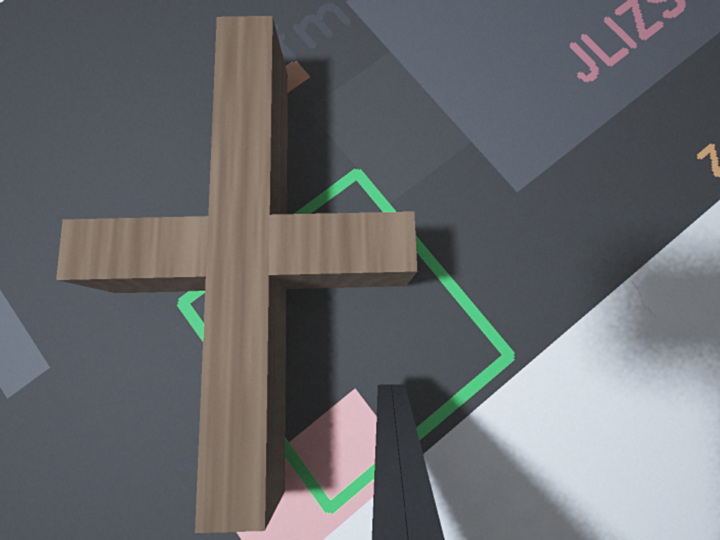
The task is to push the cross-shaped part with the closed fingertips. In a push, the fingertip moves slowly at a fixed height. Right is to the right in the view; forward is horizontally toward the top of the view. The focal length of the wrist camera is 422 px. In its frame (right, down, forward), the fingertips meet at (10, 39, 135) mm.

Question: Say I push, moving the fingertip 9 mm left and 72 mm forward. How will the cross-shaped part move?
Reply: It slides, and turns counterclockwise by about 30° (seen from above).

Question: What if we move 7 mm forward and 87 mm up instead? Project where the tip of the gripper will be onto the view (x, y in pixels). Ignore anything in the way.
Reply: (442, 408)
